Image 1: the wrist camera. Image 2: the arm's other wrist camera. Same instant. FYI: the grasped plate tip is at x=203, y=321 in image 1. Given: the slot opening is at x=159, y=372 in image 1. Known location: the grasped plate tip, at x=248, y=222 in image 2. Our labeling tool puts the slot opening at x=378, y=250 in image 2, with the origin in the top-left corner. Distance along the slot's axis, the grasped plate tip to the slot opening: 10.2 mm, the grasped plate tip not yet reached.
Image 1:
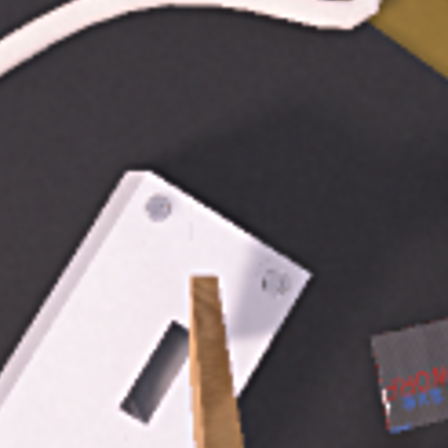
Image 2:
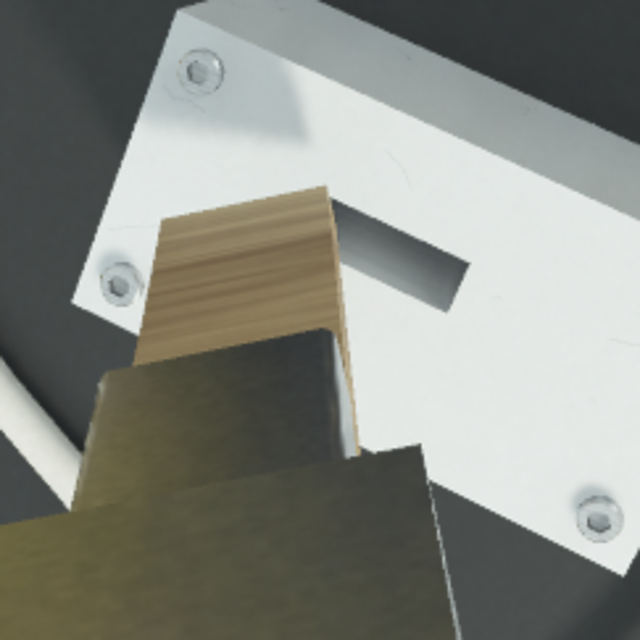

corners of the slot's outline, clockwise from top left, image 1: x=172, y=319, x=201, y=336, x=146, y=425, x=117, y=408
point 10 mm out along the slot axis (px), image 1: x=167, y=382
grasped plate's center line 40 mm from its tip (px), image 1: x=214, y=427
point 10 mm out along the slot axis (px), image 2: x=356, y=270
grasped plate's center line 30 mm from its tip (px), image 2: x=245, y=314
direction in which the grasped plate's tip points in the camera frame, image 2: [0.00, -0.35, 0.94]
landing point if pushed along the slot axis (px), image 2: x=275, y=204
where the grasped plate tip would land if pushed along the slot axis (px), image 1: x=193, y=314

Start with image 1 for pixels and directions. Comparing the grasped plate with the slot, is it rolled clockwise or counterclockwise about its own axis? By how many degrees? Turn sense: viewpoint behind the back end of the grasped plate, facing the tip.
counterclockwise, 33°

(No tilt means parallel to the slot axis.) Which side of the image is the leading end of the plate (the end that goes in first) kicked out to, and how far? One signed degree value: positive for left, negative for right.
-8°

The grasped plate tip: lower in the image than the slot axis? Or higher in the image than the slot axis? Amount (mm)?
higher, 12 mm

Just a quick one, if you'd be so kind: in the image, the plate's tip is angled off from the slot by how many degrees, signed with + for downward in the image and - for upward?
-16°

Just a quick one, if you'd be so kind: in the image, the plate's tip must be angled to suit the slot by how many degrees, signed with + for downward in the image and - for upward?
+16°

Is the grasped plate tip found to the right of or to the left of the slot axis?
right

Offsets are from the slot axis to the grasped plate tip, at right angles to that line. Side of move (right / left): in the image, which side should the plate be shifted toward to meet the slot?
Left
